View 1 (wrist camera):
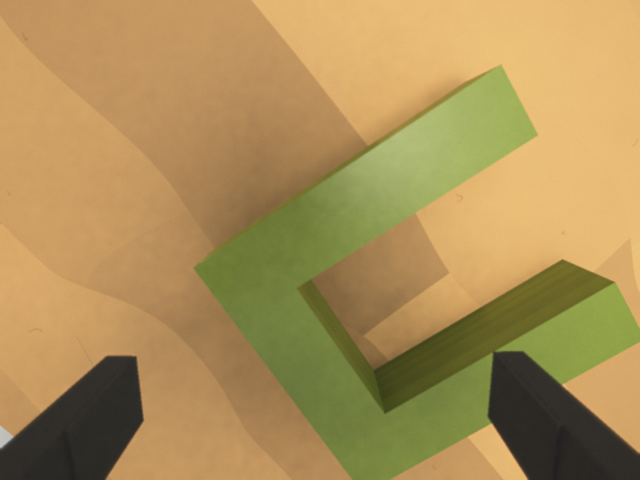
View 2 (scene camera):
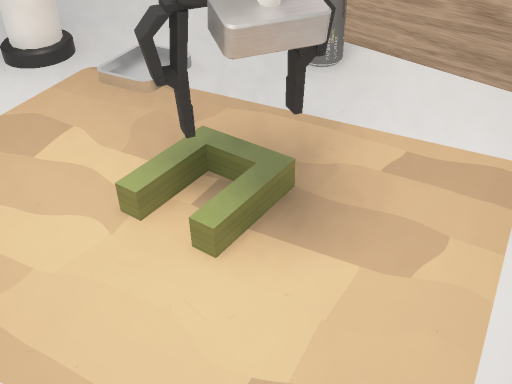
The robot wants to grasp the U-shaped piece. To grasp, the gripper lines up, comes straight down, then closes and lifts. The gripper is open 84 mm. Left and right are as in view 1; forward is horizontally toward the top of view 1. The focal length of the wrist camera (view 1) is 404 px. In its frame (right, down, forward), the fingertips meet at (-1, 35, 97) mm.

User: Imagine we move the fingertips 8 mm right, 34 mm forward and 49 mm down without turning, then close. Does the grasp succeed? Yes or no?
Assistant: Yes

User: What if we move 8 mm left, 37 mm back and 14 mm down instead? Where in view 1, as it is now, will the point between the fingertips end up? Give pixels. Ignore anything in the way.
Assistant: (290, 472)

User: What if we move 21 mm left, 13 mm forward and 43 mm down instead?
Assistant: (254, 278)

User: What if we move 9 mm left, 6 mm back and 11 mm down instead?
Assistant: (282, 383)

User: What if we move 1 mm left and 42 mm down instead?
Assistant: (313, 317)

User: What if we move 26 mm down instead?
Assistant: (316, 338)

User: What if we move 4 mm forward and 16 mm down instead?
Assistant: (315, 340)
